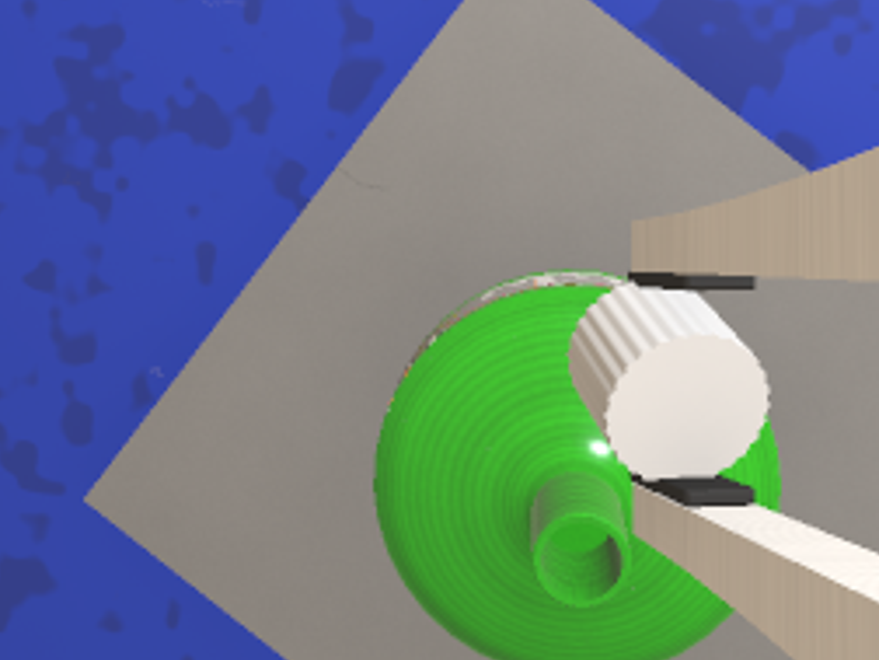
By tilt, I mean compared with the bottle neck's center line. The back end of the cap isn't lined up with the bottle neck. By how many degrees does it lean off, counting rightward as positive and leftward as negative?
+11°
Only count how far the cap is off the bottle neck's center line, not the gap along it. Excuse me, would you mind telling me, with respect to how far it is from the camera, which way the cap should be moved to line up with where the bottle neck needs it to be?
Farther from the camera
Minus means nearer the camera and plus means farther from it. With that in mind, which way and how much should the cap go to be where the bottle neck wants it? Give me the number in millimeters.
+25.0 mm
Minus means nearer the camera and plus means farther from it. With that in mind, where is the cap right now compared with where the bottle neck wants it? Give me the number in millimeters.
-25.0 mm
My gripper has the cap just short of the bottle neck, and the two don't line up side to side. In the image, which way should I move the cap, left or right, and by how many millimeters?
Left, 11.8 mm
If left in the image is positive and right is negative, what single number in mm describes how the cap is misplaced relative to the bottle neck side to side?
-11.8 mm
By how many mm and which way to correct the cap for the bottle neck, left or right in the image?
11.8 mm left
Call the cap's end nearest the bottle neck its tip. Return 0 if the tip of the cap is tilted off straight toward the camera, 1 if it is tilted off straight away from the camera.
0
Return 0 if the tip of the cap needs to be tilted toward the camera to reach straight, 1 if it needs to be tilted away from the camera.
1
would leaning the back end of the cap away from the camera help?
no
